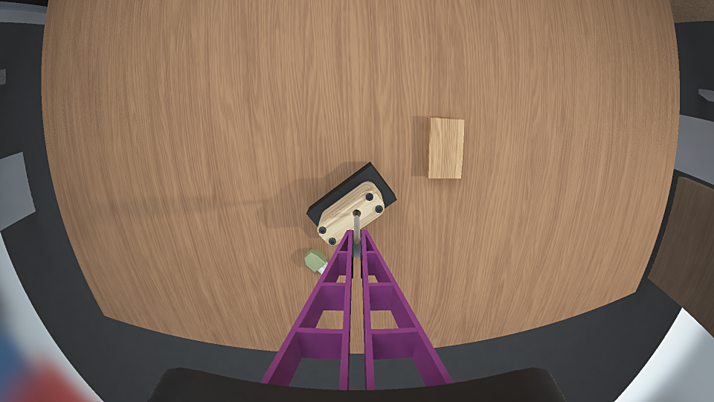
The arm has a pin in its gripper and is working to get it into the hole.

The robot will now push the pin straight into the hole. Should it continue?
Yes. It's lined up and straight, so push it straight in.
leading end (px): [356, 215]
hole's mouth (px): [356, 213]
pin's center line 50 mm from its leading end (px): [356, 246]
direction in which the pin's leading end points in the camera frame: [0.00, -0.33, 0.94]
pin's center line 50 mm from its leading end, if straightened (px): [356, 246]
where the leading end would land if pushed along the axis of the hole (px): [356, 214]
